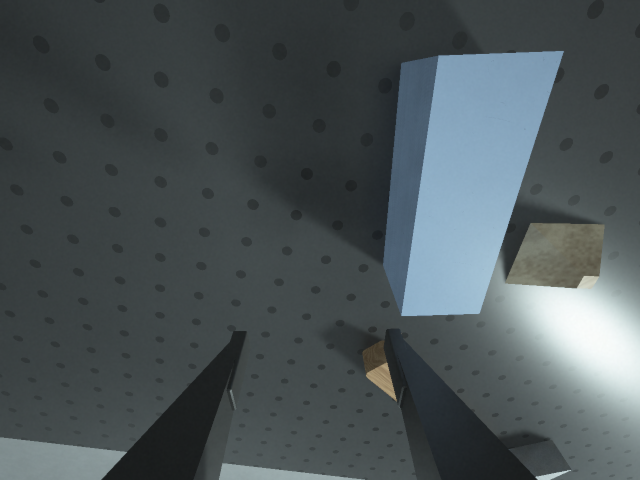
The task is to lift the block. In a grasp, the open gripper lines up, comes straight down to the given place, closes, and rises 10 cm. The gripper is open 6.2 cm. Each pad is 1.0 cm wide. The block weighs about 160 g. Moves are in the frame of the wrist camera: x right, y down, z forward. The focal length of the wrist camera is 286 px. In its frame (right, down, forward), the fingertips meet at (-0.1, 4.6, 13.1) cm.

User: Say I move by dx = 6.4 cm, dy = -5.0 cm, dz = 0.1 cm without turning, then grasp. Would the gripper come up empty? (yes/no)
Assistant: no
